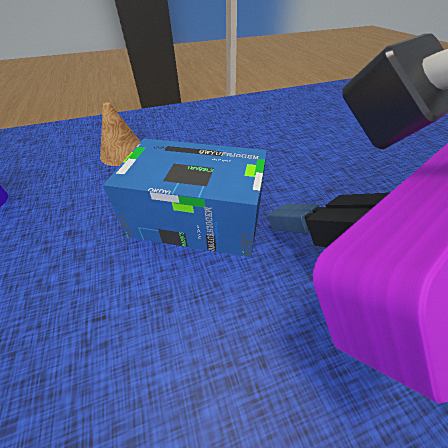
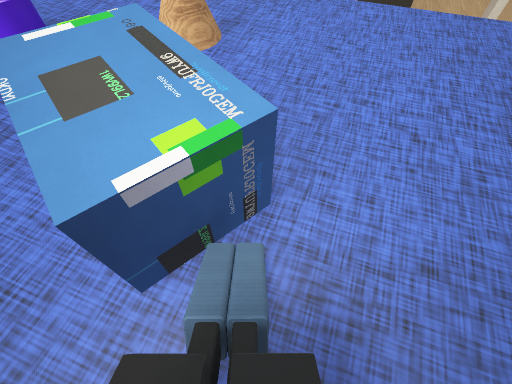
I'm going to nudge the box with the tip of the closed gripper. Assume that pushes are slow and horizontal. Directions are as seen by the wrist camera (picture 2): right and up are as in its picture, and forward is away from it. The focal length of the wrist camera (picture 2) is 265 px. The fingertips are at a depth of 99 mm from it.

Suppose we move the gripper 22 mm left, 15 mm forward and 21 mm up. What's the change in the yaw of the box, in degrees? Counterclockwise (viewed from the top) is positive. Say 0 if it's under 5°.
0
